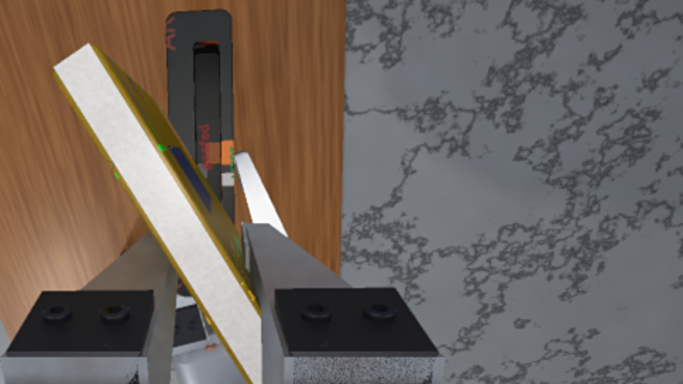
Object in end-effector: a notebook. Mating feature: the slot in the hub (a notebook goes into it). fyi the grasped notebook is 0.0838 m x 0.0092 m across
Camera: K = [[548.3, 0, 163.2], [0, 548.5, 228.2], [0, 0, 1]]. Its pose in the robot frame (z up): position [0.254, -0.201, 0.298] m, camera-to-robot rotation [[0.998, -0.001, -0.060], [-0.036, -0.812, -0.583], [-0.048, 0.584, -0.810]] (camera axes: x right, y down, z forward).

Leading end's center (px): [206, 204]
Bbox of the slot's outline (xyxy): [192, 40, 223, 253]
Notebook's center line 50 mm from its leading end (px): [205, 219]
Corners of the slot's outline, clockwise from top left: [192, 41], [219, 40], [223, 253], [197, 253]
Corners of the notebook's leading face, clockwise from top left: [137, 115], [158, 102], [274, 290], [253, 302]
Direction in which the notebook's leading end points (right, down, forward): [0.08, -0.14, 0.99]
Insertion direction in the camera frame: [0.08, -0.14, 0.99]
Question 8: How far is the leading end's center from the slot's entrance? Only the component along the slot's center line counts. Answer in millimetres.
Can't tell exactly from nearly end-on: probably 11 to 34 mm. A look from the side would settle it.
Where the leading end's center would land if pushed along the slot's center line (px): [207, 200]
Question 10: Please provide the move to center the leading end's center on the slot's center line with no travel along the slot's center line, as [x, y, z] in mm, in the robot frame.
[0.5, 18.0, -9.5]
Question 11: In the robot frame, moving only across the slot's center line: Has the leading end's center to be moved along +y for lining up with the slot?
Yes
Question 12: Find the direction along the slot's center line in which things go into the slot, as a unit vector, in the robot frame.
[0.03, -0.47, -0.88]
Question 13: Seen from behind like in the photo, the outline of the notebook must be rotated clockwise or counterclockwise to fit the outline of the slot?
clockwise
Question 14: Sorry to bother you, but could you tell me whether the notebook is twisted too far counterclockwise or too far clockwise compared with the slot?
Counterclockwise
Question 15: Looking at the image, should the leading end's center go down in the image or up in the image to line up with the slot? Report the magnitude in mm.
Up, 20 mm
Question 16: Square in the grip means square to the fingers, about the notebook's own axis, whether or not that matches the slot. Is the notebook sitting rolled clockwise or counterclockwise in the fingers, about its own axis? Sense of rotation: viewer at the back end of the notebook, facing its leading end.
Counterclockwise
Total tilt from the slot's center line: 0°
